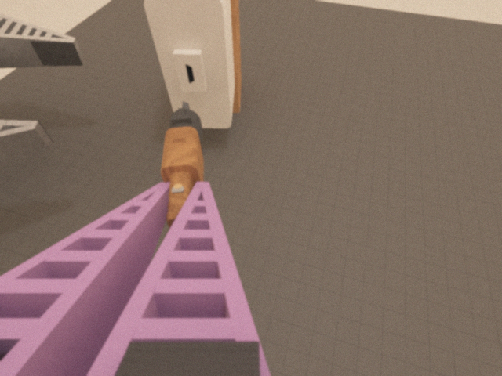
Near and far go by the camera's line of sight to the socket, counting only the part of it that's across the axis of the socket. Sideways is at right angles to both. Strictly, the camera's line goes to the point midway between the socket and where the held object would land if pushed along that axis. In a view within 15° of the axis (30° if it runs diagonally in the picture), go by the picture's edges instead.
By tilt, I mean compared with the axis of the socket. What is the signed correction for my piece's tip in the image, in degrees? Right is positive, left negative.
5°

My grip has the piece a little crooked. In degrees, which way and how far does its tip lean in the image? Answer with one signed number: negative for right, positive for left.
5°

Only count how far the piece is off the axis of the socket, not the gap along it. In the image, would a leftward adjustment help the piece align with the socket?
Yes

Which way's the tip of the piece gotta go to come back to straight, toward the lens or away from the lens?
Toward

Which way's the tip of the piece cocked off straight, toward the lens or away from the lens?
Away

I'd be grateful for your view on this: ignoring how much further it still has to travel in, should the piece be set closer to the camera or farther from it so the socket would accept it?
closer

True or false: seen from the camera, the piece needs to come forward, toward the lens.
True

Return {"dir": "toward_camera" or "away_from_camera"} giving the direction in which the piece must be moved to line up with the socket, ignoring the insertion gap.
{"dir": "toward_camera"}
